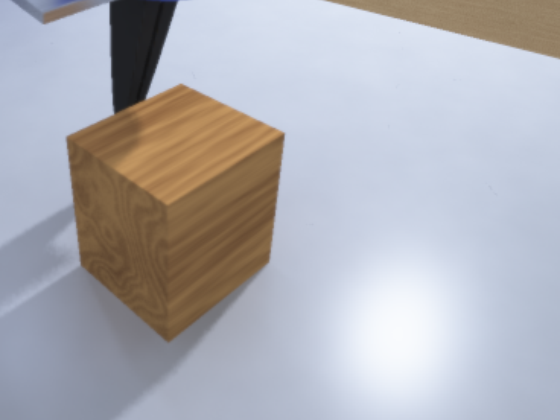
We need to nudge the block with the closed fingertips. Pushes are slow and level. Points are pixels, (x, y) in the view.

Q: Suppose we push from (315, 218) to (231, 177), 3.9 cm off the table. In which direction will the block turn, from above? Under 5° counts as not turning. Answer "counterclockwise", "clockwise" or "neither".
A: counterclockwise
